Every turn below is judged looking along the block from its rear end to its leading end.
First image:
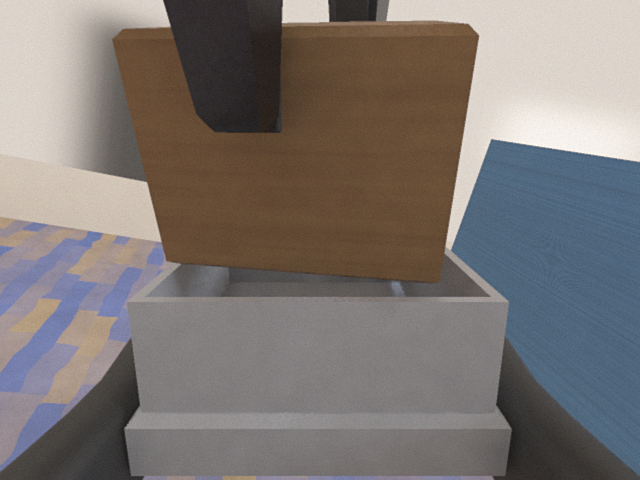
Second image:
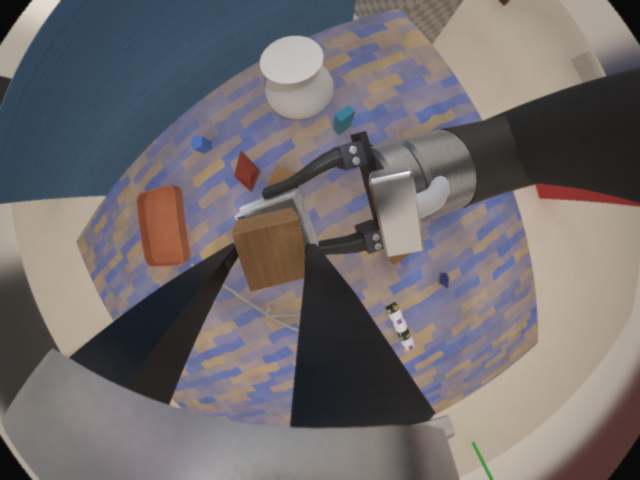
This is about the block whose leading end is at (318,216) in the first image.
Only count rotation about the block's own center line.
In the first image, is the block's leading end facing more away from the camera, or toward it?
away

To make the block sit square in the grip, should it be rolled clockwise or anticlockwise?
clockwise

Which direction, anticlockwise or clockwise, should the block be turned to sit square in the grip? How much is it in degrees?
clockwise, 9°
